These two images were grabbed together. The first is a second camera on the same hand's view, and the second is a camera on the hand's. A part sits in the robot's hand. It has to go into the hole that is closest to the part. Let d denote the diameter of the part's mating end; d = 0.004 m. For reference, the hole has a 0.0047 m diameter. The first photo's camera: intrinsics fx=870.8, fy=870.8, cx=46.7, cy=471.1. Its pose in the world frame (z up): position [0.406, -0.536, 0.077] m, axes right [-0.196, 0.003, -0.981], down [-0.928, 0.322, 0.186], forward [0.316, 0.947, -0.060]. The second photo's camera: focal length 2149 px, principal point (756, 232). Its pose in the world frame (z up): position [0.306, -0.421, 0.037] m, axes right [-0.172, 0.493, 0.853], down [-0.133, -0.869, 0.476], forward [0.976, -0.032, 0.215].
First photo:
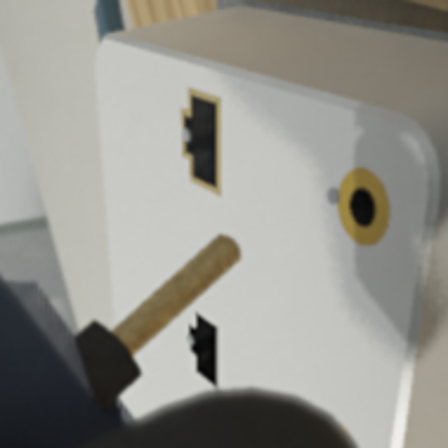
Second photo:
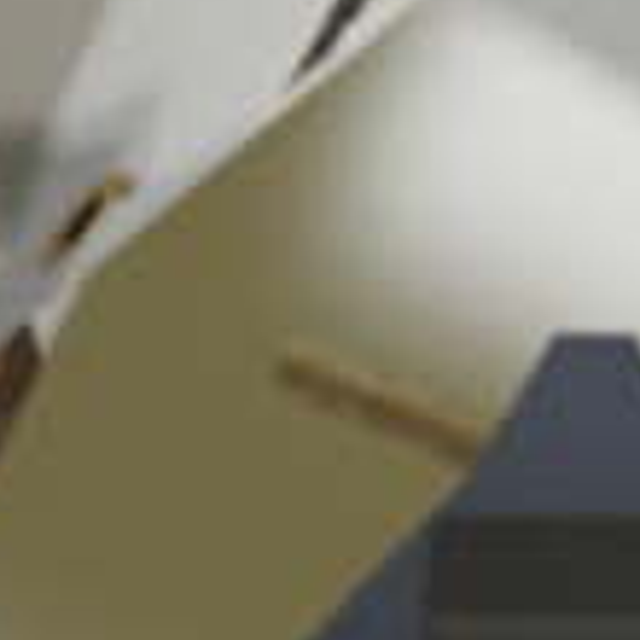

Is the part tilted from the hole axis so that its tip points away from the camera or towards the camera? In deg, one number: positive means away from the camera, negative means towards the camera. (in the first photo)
-6

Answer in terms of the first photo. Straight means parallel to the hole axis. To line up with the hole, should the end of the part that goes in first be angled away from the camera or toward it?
away

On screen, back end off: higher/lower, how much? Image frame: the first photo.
Lower, 25°

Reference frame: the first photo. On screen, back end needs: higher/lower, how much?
Higher, 25°
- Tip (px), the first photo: (232, 244)
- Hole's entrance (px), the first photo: (362, 207)
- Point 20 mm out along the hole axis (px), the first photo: (216, 250)
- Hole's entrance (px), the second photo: (82, 221)
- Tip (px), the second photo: (288, 363)
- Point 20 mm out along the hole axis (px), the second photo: (310, 395)
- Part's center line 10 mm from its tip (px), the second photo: (408, 414)
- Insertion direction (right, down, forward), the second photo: [-0.79, -0.61, -0.02]
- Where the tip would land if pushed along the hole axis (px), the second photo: (91, 212)
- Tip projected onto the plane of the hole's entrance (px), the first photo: (357, 207)
